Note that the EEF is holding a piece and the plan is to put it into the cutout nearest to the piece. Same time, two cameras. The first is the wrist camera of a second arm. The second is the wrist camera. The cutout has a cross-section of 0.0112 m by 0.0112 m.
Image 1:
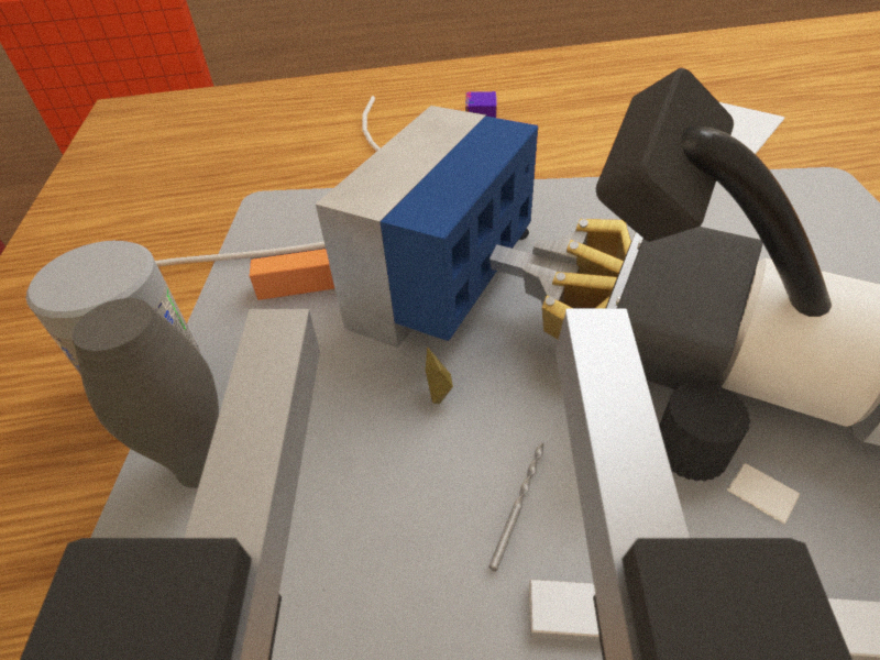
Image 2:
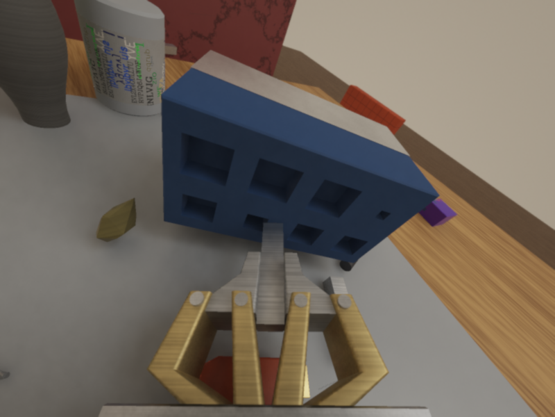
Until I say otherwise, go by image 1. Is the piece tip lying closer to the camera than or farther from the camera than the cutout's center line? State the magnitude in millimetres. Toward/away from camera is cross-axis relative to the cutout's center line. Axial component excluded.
Farther, 7.5 mm

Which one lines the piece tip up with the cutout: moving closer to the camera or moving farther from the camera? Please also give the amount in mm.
Closer, 7.5 mm

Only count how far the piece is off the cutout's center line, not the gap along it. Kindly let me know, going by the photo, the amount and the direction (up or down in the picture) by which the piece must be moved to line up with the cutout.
Down, 6.5 mm

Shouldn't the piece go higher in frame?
No

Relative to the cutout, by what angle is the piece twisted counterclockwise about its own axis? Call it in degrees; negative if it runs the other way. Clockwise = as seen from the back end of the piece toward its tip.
+19
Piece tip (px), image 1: [494, 257]
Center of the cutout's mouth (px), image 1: [485, 266]
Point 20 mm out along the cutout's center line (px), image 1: [519, 276]
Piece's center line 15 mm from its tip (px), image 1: [519, 263]
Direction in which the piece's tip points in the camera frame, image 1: [-0.89, -0.30, 0.36]
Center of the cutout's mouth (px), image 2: [255, 223]
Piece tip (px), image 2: [273, 228]
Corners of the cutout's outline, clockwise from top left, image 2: [247, 213], [268, 219], [262, 231], [242, 226]
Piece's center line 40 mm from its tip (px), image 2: [270, 307]
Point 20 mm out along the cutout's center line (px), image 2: [251, 256]
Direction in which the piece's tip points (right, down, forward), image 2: [0.01, -0.72, 0.69]
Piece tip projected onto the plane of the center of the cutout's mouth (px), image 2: [273, 227]
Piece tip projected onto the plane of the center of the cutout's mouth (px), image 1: [492, 256]
